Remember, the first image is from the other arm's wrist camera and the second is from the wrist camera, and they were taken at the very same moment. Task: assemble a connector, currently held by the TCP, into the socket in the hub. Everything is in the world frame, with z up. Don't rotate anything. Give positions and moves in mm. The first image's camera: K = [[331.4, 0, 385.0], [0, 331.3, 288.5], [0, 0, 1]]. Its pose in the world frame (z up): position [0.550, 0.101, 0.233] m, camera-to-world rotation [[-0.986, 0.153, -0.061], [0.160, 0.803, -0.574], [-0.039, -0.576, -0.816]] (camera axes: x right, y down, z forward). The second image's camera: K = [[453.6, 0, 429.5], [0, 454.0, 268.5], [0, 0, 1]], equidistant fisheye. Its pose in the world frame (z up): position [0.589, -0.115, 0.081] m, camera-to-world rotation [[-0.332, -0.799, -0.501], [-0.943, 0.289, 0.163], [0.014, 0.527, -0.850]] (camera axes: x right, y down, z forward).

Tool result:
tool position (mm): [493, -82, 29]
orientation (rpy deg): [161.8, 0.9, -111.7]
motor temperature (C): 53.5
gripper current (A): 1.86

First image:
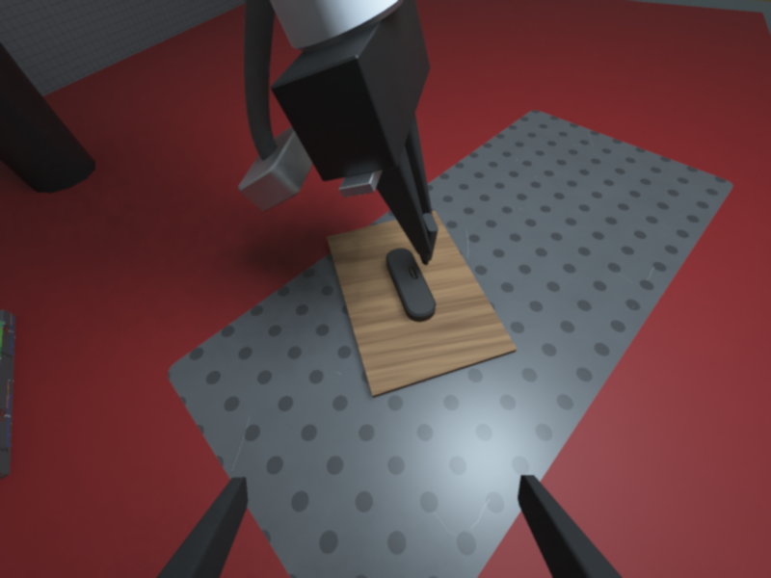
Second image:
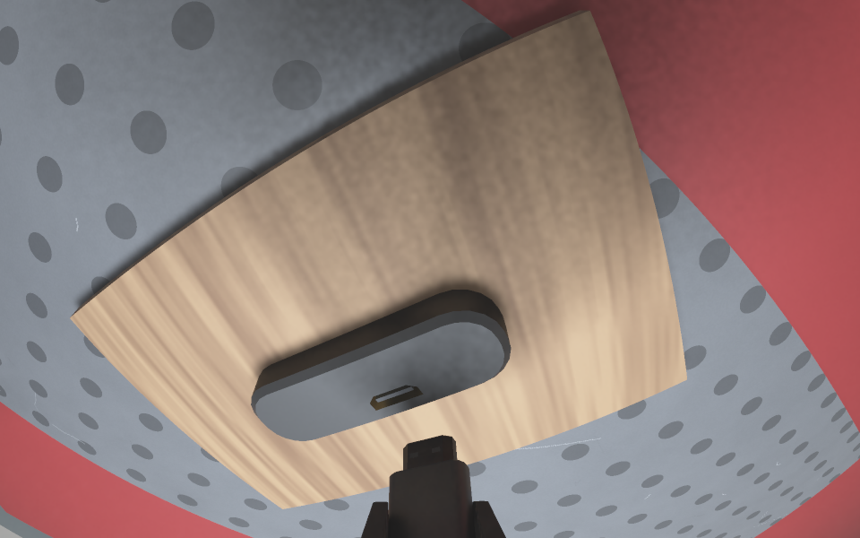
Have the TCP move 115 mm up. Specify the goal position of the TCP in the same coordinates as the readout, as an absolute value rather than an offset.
[493, -82, 144]
